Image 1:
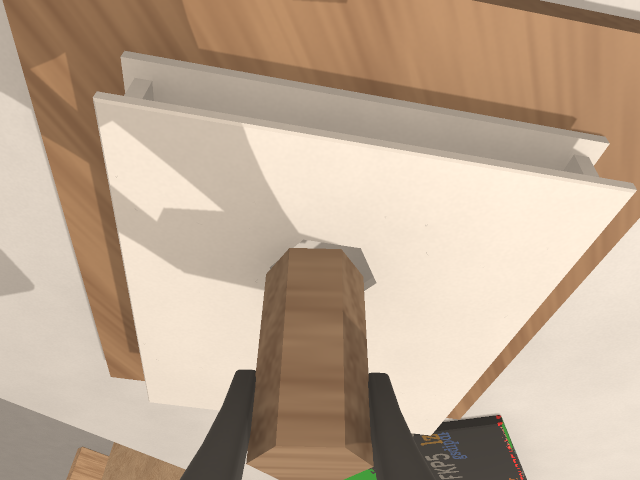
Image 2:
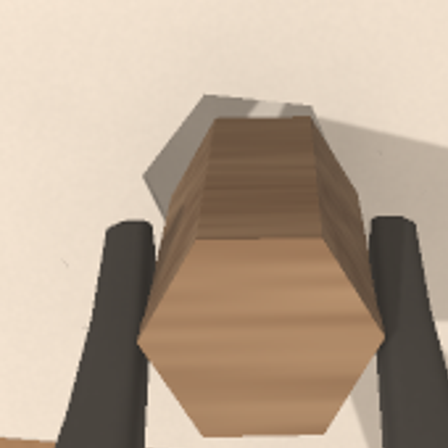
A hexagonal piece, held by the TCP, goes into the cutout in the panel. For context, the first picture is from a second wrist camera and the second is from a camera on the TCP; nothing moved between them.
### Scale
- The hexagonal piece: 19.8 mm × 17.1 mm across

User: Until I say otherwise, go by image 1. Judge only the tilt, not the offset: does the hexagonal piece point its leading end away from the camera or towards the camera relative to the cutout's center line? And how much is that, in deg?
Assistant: towards, 3 degrees
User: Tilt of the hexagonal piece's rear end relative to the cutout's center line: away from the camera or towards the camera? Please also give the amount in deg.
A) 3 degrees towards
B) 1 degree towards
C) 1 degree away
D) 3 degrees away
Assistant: D
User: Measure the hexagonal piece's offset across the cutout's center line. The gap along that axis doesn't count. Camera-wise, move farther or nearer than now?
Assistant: Farther
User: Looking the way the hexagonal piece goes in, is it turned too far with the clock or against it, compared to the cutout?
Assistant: Against it
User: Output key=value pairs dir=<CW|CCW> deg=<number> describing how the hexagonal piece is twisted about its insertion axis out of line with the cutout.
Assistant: dir=CCW deg=8
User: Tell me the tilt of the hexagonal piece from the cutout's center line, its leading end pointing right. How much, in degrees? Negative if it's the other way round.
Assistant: -2
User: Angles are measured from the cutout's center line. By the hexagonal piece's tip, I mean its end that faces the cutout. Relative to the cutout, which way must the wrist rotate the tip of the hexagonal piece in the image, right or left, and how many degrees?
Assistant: Right, 2 degrees
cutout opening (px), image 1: [323, 275]
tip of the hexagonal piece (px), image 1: [314, 275]
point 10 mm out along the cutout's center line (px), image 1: [321, 315]
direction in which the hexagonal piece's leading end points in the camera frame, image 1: [0.01, -0.76, 0.65]
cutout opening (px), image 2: [247, 186]
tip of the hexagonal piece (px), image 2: [264, 195]
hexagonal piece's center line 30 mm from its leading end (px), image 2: [262, 307]
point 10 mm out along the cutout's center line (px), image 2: [249, 222]
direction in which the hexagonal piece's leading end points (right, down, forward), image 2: [-0.03, -0.29, 0.96]
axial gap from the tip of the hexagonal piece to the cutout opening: 0.7 mm
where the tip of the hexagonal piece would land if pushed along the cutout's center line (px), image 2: [264, 192]
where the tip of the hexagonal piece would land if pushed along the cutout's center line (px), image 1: [315, 272]
